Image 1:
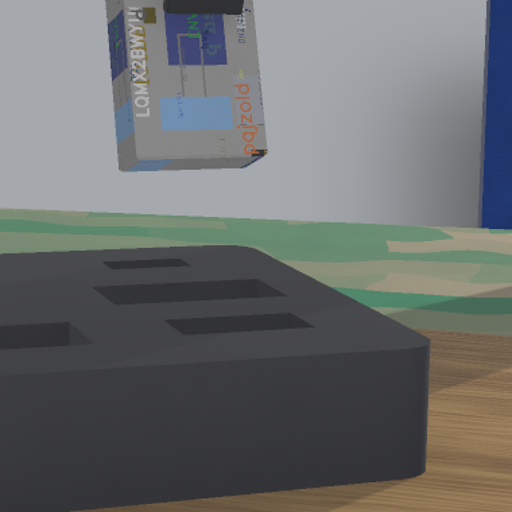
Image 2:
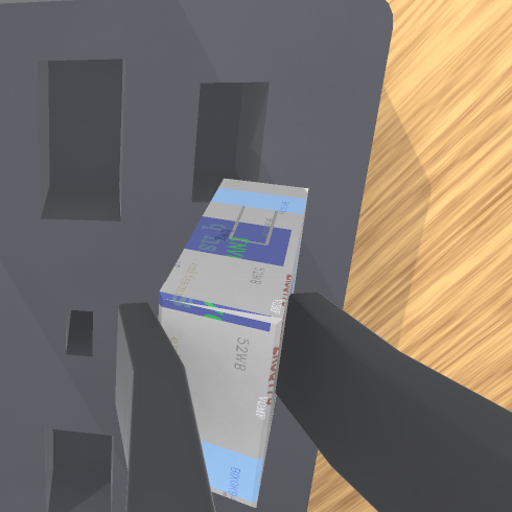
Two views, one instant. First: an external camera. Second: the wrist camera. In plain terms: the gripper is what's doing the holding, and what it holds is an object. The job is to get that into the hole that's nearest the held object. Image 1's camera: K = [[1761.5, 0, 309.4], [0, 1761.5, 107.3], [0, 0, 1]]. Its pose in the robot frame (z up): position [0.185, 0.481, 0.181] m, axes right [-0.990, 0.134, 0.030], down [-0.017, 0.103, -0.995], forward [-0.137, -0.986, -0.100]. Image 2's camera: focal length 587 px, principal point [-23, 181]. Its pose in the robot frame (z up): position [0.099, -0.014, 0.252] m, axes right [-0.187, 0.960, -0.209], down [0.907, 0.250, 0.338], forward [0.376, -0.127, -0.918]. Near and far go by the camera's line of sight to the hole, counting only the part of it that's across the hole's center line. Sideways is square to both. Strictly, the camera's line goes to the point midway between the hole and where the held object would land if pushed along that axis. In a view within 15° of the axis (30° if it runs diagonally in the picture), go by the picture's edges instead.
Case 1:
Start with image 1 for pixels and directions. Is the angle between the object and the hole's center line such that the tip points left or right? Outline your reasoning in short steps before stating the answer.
Tip at [193, 164]
30 mm back along its center line: [183, 50]
If it were straight, that would be at [196, 46]
The difference has a component of 13.4 px left
At about 3.91 px/mm, that's 13.4 / 3.91 = 3.4 mm
Its tail end leans asin(3.4 / 30) = 7° that way, so its tip points right
So: right
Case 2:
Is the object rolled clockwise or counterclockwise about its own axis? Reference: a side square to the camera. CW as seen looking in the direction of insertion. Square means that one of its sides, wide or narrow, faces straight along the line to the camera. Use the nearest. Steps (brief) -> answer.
Across its tip, its midline runs from [130, 166] to [254, 162]
Square to the camera, that would run from [128, 169] to [258, 158]
So it's rolled about 18° counterclockwise
So: counterclockwise
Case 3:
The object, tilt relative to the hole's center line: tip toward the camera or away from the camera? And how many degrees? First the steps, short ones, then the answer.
If it were straight, the object would be seen about 82° from end-on
It's seen about 100° from end-on
Its tail end leans 100 - 82 = 18° away from the camera, so its tip points toward the camera
So: toward, 18 degrees
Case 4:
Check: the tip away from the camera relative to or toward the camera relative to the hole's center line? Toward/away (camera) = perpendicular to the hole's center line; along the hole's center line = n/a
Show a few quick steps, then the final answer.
Image 1: tip at [193, 164], hole at [239, 323]
Image 2: tip at [256, 253], hole at [228, 144]
Let g be the gap along the axis, d the offset away from image 1's camera, and s the offset to the right in image 1
s ≈ -12.8 mm
In image 1 it looks 40.2 mm out along the axis: 0.98 g + 0.22 d = 40.2
In image 2 it looks 24.4 mm out along the axis: 0.33 g - 0.76 d - 0.56 s = 24.4
Solving: g = 42.0 mm, d = -4.4 mm
So: toward
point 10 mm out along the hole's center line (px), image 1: [240, 285]
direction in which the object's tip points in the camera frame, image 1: [0.10, 0.97, -0.20]
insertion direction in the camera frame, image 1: [-0.03, 0.99, 0.10]
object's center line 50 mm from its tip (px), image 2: [214, 382]
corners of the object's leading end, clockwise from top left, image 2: [227, 180], [304, 189], [285, 324], [215, 308]
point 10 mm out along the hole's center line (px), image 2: [235, 155]
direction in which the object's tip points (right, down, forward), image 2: [0.51, -0.32, 0.80]
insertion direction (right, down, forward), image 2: [0.21, -0.34, 0.92]
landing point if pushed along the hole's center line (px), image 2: [224, 188]
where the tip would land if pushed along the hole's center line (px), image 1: [189, 326]
